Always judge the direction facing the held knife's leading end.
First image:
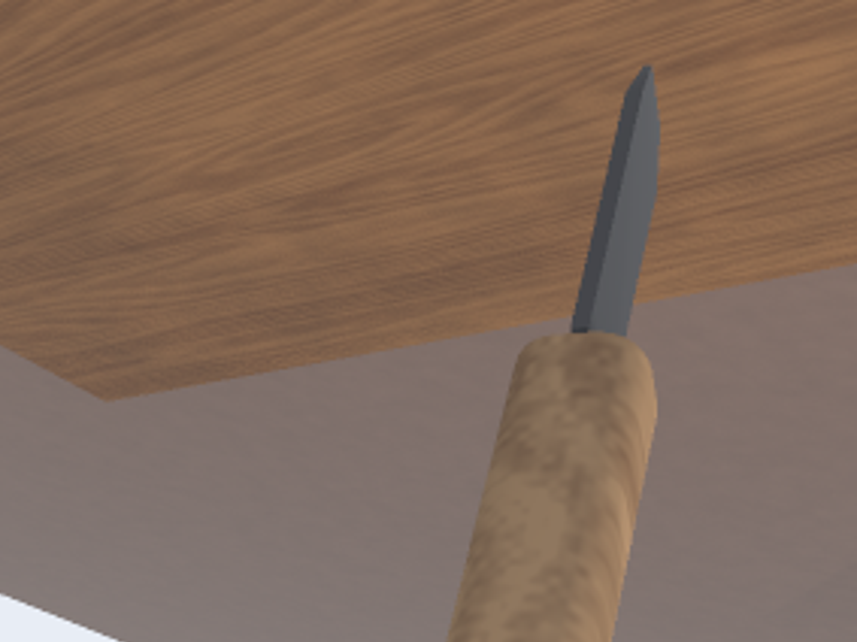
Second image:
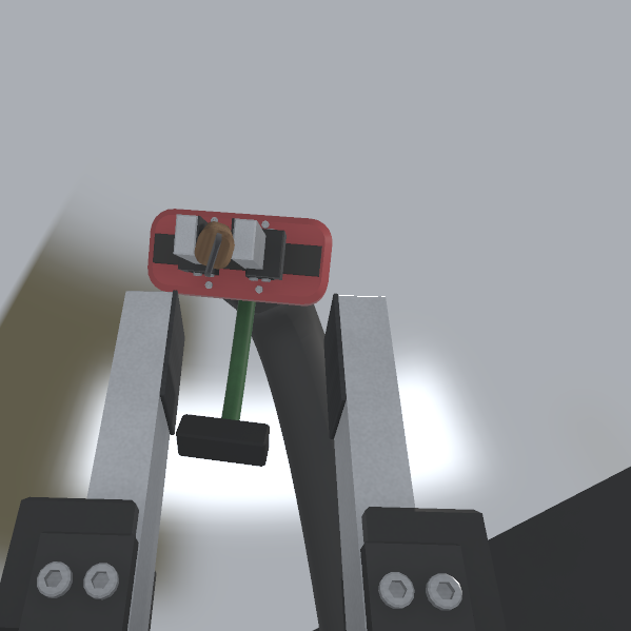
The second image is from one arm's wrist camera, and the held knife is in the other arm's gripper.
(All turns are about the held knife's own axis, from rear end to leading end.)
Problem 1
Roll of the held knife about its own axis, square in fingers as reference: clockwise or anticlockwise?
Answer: clockwise
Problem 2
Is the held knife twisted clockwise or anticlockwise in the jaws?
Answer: clockwise
